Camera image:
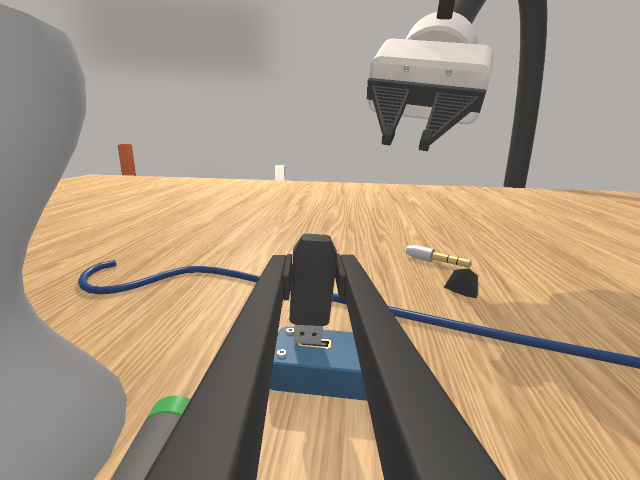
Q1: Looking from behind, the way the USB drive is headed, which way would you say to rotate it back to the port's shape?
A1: Clockwise.

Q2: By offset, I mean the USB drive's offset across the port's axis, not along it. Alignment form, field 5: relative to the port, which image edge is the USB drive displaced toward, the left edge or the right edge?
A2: Left edge

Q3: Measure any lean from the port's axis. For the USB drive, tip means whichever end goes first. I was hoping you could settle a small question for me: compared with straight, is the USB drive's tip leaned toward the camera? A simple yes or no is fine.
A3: No

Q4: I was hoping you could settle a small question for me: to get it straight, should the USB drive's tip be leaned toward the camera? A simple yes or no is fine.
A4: Yes

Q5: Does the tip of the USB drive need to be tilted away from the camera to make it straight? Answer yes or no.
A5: no

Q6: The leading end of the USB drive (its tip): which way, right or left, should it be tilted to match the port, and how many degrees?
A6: Right, 3.5°
